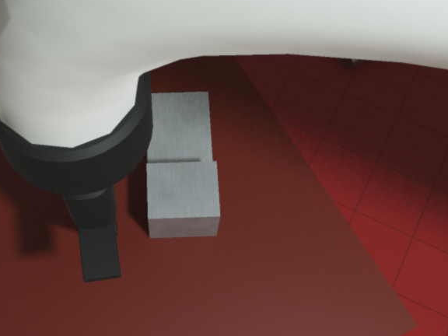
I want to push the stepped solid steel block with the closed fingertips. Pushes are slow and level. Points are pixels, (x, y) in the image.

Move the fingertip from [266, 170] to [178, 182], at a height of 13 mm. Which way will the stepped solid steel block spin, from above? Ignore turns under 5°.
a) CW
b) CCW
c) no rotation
c

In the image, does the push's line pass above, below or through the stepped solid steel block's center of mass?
Through it

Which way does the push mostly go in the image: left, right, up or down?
left
